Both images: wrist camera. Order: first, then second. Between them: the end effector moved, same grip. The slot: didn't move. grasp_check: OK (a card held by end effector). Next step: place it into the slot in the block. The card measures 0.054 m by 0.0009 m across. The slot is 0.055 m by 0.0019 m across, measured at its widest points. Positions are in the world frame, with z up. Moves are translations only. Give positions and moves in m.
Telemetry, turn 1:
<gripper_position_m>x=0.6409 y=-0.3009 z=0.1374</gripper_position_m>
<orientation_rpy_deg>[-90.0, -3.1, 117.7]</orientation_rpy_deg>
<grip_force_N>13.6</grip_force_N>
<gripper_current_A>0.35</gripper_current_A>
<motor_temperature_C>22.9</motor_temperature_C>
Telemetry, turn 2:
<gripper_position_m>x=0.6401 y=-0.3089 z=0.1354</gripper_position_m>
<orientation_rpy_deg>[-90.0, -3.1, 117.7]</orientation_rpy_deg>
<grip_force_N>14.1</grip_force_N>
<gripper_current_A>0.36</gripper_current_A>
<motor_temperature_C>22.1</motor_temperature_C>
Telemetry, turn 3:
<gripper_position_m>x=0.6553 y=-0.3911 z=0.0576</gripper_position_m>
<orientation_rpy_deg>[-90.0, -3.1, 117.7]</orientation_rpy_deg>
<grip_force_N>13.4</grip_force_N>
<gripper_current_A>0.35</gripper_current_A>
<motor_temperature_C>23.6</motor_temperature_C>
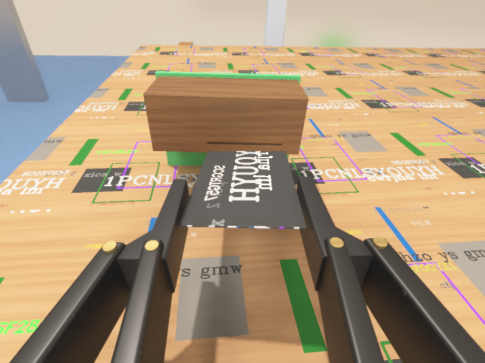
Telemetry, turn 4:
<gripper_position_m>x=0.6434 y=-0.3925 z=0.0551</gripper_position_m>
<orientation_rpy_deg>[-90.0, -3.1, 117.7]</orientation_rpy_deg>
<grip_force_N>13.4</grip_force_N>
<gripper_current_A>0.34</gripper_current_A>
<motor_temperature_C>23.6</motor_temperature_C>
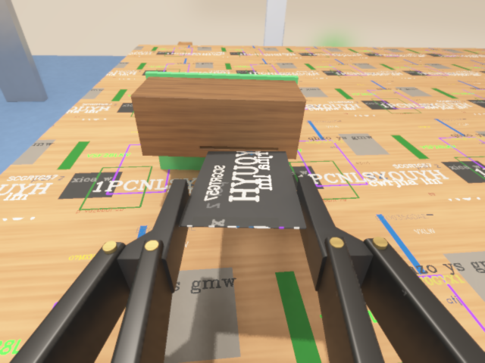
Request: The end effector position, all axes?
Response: x=0.6434 y=-0.3925 z=0.0551

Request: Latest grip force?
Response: 13.4 N

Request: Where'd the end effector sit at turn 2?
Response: x=0.6401 y=-0.3089 z=0.1354

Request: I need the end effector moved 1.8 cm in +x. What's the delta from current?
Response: x=0.0180 y=0.0000 z=0.0000
